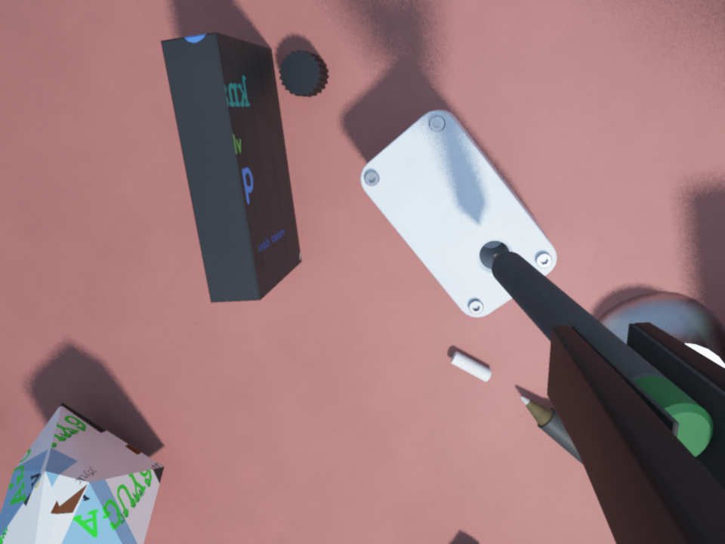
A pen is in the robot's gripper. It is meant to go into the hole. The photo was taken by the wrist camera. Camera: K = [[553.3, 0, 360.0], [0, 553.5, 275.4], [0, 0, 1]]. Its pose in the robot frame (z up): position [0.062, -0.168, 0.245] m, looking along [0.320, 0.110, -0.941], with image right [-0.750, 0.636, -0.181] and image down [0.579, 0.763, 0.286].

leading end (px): [495, 255]
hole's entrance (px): [494, 255]
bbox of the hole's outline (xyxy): [479, 241, 510, 270]
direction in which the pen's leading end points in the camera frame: [-0.03, -0.29, 0.96]
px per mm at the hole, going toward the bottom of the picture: 2.6
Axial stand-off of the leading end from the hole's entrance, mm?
Hard to tell when looking along the axis: roughly 0 to 21 mm. A look from the side would settle it.
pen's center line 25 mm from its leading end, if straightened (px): [499, 276]
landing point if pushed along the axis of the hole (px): [493, 245]
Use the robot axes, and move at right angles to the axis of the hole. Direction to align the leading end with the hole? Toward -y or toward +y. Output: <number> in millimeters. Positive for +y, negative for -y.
3.4
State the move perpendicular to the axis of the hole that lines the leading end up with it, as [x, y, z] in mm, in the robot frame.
[2.1, 3.4, 0.0]
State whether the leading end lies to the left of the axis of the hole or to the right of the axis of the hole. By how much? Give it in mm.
0.5 mm left
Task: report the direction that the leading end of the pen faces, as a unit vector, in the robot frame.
[0.16, -0.13, -0.98]
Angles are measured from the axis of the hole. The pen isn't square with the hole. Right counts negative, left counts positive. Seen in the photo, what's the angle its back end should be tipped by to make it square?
12°
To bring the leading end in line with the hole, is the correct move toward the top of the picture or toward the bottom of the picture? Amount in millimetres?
3.9 mm down
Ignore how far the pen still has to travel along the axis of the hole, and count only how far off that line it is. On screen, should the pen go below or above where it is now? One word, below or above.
below
